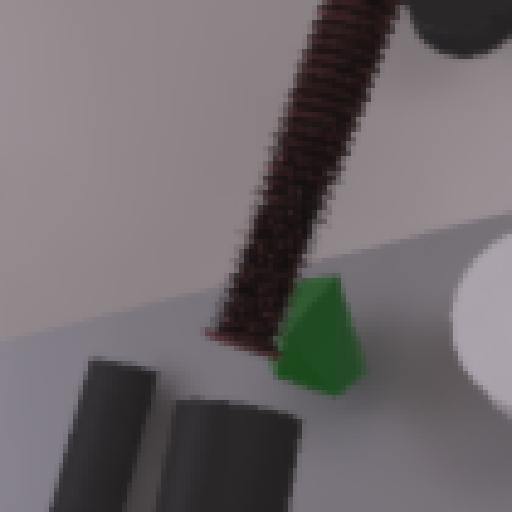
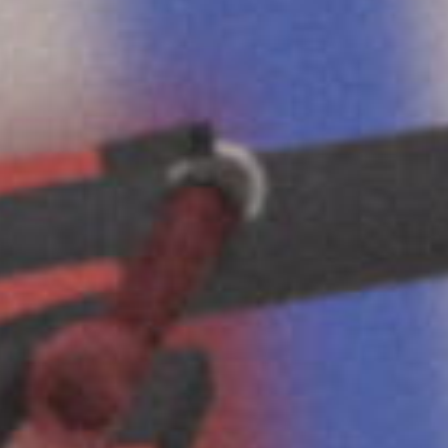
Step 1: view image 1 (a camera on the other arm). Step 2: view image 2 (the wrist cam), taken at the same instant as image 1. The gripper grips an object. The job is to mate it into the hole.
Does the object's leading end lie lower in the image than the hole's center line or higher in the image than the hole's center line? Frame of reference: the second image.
Higher
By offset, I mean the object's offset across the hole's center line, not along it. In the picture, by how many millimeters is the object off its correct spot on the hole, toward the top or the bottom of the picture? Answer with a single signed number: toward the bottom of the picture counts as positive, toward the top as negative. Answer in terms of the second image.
-1.6 mm
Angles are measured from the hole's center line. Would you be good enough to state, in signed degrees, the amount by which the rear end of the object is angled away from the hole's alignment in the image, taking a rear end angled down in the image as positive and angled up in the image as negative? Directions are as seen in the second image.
+15°
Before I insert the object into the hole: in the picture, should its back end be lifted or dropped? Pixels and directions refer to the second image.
Lifted
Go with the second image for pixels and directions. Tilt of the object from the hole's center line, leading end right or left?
Right
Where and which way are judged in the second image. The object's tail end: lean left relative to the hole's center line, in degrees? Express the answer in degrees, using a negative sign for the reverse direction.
9
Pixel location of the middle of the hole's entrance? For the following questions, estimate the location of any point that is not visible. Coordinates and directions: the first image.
(239, 413)
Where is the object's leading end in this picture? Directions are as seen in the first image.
(241, 348)
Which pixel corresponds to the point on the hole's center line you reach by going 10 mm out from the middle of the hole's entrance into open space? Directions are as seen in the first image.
(253, 332)
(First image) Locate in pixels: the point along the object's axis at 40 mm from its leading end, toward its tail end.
(350, 33)
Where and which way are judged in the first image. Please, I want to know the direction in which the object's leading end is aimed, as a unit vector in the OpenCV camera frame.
[-0.32, 0.95, -0.02]
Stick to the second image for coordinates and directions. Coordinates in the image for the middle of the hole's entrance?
(199, 217)
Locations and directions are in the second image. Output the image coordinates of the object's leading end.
(198, 215)
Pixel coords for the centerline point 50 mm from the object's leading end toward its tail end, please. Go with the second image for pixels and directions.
(106, 365)
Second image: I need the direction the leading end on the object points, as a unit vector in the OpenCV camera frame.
[0.02, -0.28, 0.96]
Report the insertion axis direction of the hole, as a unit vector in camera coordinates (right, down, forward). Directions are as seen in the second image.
[-0.14, -0.03, 0.99]
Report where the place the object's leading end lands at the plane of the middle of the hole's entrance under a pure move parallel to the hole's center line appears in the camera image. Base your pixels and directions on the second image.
(203, 208)
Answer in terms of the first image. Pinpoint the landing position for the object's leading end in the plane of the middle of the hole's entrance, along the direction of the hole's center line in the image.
(229, 414)
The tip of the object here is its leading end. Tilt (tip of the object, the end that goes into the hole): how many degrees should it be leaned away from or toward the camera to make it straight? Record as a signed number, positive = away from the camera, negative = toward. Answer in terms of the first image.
-15°
